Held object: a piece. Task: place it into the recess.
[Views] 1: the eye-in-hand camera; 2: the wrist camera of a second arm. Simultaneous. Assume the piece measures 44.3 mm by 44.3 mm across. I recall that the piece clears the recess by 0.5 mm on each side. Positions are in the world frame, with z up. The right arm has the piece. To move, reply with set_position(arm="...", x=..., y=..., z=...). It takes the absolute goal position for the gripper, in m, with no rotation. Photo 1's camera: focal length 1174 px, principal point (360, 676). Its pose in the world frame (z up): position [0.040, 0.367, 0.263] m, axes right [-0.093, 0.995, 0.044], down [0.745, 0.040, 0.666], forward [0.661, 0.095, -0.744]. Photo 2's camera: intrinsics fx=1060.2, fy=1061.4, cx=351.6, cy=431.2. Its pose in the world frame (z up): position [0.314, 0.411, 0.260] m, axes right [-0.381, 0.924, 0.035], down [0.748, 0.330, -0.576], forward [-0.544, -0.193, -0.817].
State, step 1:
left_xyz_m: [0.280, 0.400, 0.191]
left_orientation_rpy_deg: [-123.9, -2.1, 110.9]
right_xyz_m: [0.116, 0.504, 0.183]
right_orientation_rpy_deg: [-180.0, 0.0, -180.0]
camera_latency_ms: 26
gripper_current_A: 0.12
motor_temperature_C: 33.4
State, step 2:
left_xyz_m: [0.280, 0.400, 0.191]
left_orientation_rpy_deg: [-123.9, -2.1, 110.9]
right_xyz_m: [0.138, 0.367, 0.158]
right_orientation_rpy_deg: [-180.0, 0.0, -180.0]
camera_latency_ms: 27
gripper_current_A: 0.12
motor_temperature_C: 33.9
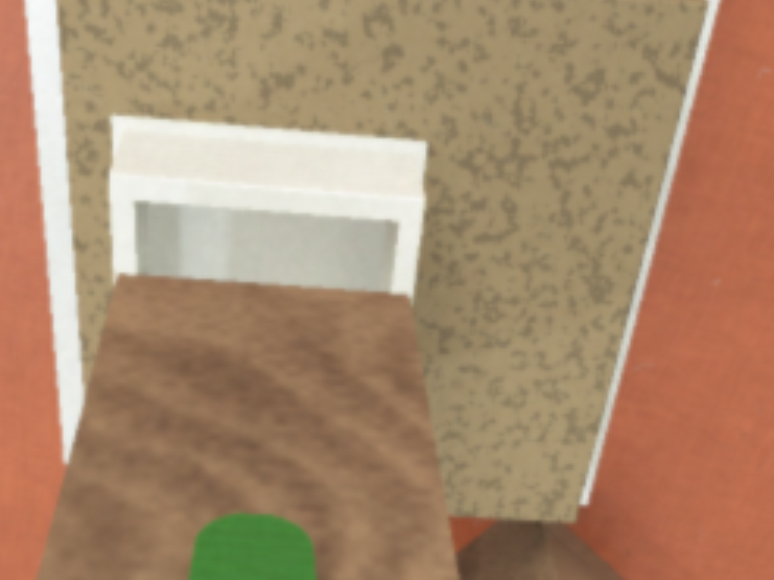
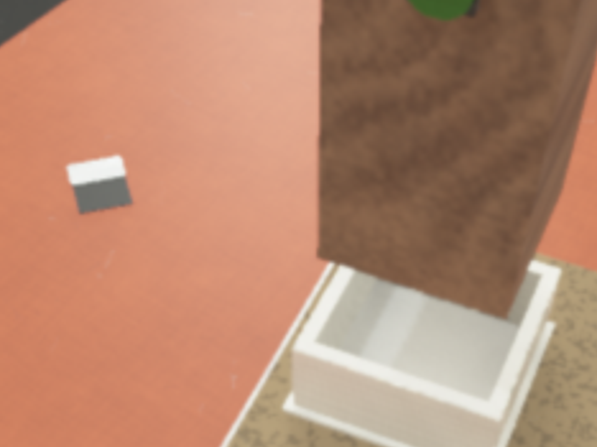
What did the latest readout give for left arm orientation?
[-123.9, -2.1, 110.9]
